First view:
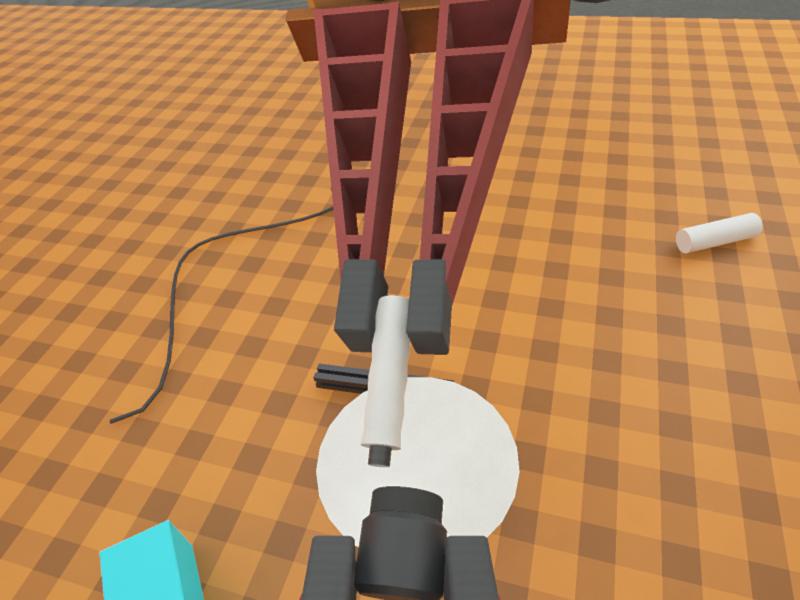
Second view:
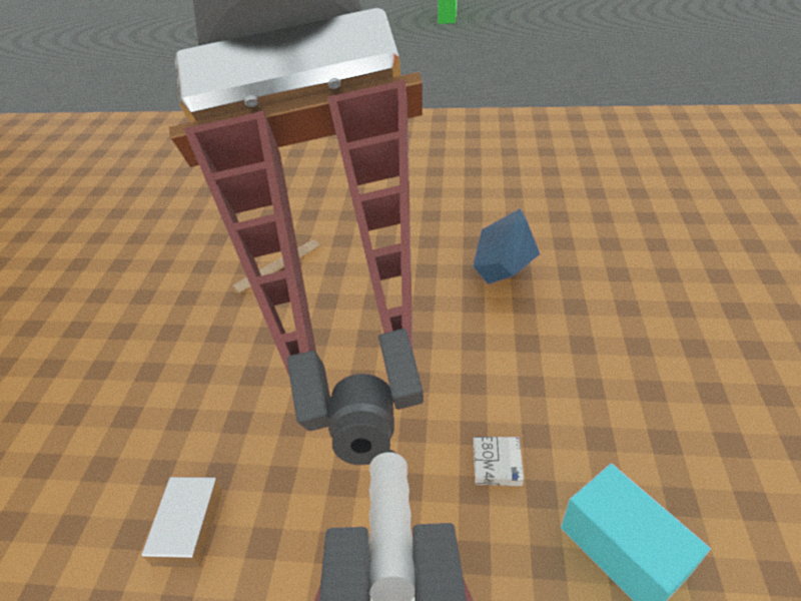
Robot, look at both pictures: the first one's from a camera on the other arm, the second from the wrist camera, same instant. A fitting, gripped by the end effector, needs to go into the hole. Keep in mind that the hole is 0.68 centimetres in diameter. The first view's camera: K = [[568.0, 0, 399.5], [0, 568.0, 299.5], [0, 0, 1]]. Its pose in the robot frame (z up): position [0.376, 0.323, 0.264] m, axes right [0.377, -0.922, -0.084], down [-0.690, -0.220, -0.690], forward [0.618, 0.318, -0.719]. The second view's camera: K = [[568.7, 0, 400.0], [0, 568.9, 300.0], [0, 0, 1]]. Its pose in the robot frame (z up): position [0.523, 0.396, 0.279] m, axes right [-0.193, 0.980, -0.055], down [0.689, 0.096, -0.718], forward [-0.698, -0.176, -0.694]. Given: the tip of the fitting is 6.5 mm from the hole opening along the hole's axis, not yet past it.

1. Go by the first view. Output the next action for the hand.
Tilt the fitting's back end 9 deg farther from the camera, pivoting on its leading end. Shift the fitting 8.5 mm right. Then guide it straight in.
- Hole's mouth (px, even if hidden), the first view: [407, 495]
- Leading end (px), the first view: [378, 465]
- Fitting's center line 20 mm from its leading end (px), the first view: [386, 392]
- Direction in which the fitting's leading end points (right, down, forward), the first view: [-0.09, 0.92, -0.39]
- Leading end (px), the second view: [388, 456]
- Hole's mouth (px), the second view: [361, 445]
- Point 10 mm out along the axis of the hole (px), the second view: [360, 470]
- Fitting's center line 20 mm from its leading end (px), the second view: [389, 505]
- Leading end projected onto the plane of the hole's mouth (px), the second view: [387, 440]
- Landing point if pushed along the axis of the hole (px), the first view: [375, 491]
